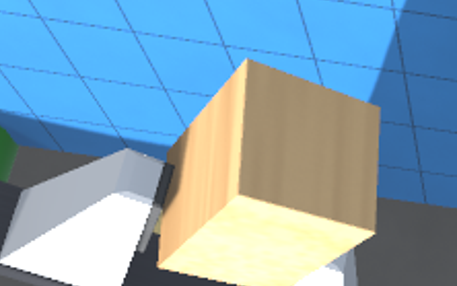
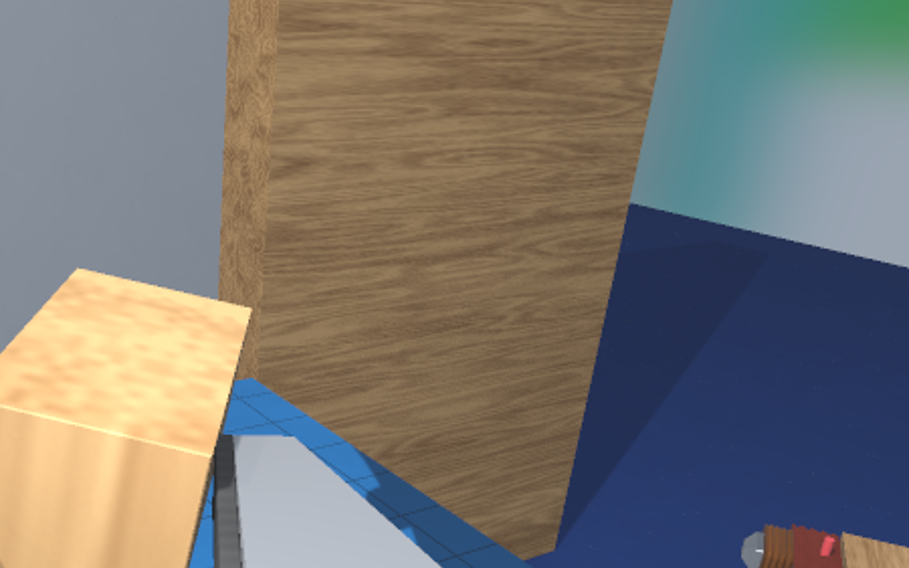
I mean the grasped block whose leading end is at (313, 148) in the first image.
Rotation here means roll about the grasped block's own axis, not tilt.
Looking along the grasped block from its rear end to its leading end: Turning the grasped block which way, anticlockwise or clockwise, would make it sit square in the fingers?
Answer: Anticlockwise
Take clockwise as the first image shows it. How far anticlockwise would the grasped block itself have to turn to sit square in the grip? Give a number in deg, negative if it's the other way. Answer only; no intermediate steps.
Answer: -10
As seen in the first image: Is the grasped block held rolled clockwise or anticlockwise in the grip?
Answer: Anticlockwise
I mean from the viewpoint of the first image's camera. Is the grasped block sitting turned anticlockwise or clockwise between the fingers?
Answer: Anticlockwise
